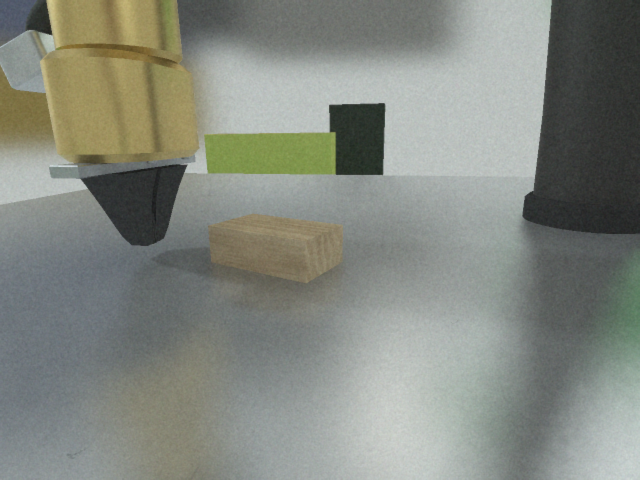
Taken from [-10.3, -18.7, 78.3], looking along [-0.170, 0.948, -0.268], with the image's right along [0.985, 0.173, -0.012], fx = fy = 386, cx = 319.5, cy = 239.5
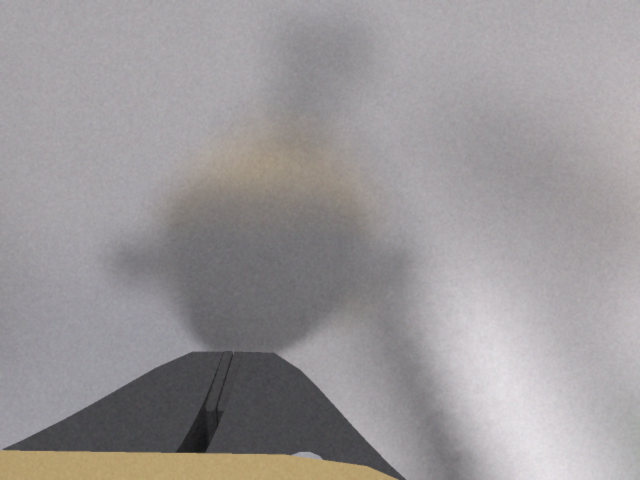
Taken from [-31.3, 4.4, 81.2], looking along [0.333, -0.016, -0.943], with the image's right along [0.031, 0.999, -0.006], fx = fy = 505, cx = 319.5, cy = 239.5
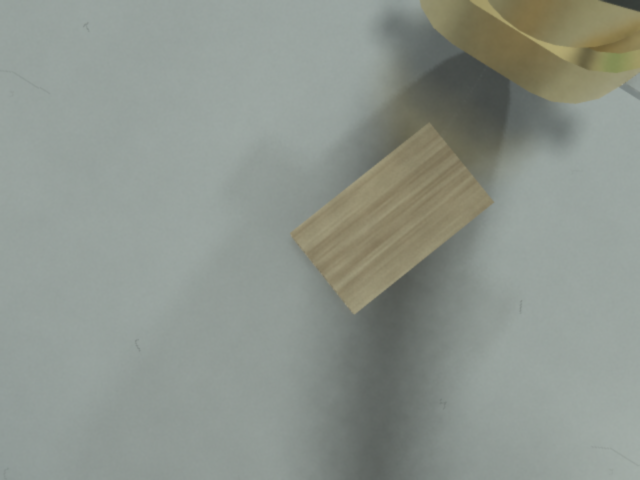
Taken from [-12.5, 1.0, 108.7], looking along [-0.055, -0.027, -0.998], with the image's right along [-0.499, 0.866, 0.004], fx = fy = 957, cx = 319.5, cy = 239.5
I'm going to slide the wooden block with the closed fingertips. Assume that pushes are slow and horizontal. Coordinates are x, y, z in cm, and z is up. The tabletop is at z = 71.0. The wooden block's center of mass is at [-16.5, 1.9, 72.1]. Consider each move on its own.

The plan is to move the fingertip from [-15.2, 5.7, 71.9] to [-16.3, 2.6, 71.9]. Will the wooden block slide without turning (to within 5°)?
Yes

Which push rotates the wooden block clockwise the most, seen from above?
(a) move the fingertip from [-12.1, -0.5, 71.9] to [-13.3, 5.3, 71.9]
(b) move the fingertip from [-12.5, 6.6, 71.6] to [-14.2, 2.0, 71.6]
(b)

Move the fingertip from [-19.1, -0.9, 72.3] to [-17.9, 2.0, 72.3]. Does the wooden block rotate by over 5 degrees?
Yes

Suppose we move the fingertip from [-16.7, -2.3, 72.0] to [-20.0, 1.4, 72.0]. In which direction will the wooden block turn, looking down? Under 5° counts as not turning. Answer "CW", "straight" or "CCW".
CW

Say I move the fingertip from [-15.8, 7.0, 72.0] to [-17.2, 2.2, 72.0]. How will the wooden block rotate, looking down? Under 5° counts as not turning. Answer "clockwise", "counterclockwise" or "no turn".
counterclockwise

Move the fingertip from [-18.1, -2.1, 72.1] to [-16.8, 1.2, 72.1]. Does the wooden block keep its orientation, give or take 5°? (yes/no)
yes
